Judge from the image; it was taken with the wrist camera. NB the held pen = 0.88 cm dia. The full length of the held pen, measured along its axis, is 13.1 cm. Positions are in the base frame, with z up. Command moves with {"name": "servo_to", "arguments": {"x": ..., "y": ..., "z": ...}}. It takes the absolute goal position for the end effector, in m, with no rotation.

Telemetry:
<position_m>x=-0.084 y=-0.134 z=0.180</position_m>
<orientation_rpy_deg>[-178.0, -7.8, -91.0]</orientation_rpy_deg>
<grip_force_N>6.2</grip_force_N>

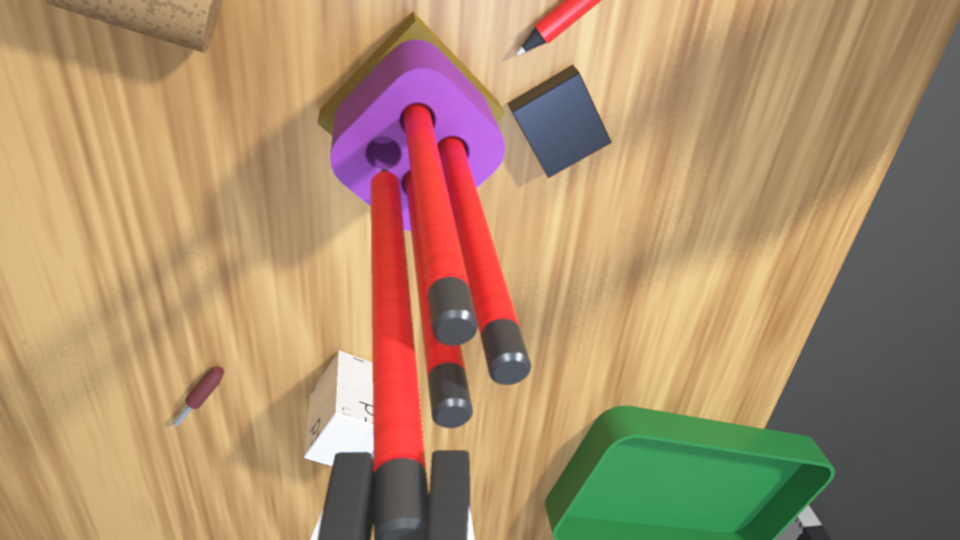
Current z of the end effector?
0.180 m
